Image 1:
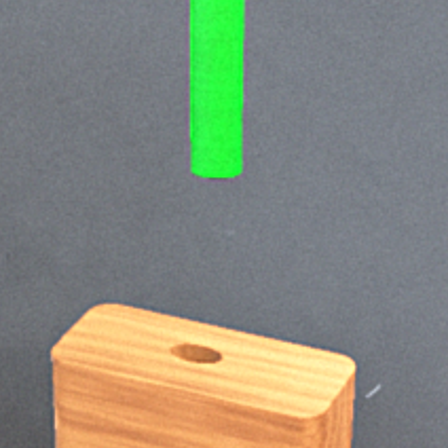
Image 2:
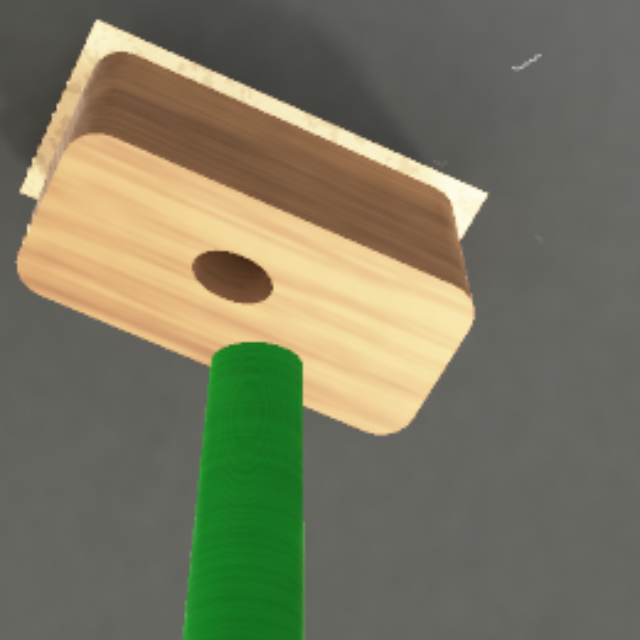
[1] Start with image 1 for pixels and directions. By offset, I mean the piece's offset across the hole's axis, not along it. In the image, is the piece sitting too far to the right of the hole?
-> Yes
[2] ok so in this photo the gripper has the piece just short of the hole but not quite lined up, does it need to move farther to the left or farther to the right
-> farther to the left
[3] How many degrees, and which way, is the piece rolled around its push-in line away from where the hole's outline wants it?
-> 23° counterclockwise.
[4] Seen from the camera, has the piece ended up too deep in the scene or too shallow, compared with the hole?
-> Too deep
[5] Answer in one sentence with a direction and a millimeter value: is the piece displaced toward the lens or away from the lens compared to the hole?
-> It is displaced 10.6 mm away from the lens.
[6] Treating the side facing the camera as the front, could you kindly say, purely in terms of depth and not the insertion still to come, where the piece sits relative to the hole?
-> Behind it
